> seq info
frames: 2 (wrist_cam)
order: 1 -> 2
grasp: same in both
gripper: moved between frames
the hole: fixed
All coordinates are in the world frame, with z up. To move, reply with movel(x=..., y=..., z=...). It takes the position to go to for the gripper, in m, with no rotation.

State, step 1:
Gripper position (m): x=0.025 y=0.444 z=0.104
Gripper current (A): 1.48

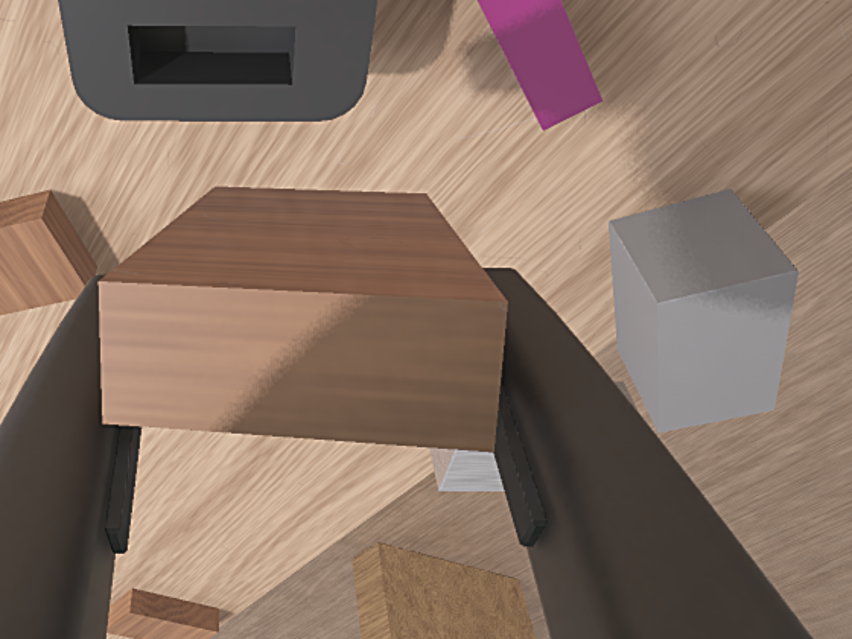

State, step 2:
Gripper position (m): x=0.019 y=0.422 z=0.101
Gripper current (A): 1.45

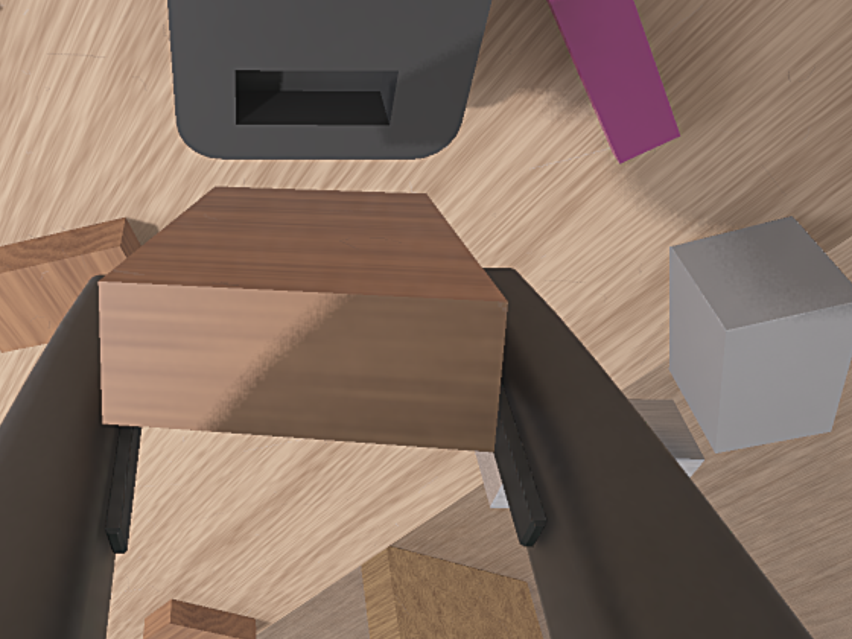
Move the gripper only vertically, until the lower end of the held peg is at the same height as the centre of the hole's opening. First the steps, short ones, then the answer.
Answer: Now at x=0.019 y=0.422 z=0.101
Move by x=0.000 y=0.000 z=-0.045
x: 0.019 + 0.000 = 0.019
y: 0.422 + 0.000 = 0.422
z: 0.101 - 0.045 = 0.056
Answer: movel(x=0.019, y=0.422, z=0.056)
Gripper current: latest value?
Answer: 1.45 A
